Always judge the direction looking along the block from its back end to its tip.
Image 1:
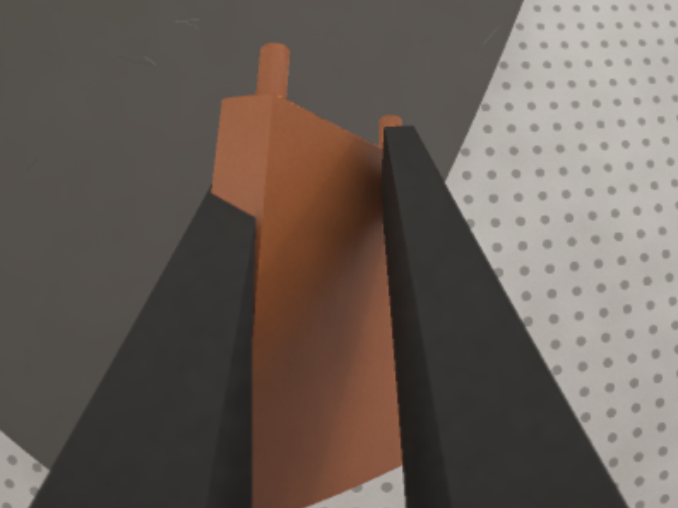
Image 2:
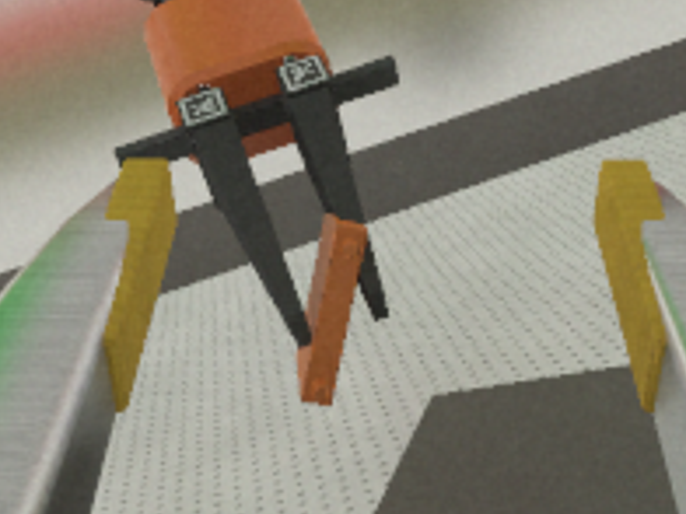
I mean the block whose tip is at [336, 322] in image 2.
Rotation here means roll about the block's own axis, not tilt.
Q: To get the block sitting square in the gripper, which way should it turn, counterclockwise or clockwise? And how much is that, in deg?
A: clockwise, 30.4°
